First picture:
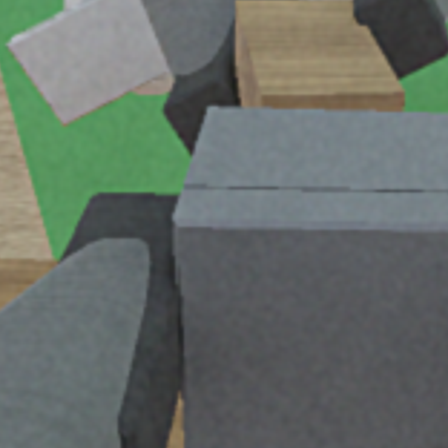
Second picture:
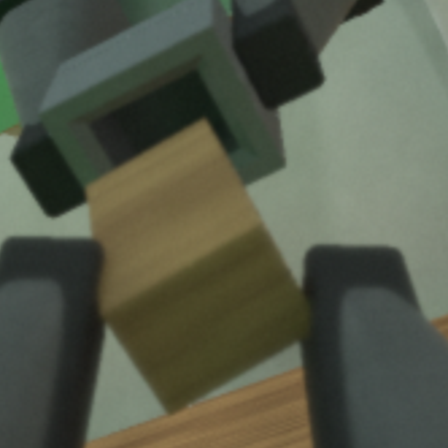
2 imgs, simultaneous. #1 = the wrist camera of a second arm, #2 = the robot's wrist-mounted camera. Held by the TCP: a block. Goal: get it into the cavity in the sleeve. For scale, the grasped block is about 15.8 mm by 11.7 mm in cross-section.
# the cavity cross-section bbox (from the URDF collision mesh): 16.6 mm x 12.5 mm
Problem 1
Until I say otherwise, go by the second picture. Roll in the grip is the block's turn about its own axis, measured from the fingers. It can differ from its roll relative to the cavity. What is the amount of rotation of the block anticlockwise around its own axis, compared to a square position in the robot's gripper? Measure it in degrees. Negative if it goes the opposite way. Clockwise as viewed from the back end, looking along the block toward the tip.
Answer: 30.7
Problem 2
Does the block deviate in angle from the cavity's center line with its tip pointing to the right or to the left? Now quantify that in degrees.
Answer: left, 7.6°
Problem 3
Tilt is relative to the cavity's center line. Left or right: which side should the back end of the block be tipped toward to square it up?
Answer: Left
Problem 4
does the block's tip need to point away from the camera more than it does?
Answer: no
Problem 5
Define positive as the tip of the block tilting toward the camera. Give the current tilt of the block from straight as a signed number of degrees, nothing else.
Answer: -5.8
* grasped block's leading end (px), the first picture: [333, 143]
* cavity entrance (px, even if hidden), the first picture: [346, 214]
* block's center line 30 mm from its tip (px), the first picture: [299, 56]
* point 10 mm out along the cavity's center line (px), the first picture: [347, 173]
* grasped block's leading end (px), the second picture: [170, 193]
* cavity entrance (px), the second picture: [164, 141]
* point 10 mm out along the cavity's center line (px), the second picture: [160, 168]
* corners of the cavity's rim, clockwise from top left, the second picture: [85, 128], [196, 72], [241, 153], [133, 206]
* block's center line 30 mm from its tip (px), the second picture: [204, 291]
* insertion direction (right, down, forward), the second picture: [-0.07, -0.42, 0.90]
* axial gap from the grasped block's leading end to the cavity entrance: 19.3 mm
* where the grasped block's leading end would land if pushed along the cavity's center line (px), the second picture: [176, 138]
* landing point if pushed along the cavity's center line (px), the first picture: [329, 218]
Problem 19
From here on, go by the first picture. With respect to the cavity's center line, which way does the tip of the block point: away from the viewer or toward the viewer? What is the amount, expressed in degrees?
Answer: away, 0.1°
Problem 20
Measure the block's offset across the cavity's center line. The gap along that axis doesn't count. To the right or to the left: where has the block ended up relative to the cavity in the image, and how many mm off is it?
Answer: To the left, 1.7 mm
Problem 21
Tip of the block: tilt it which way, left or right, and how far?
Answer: 9.6° to the left
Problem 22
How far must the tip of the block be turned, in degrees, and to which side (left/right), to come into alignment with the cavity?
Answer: 9.6 degrees, left
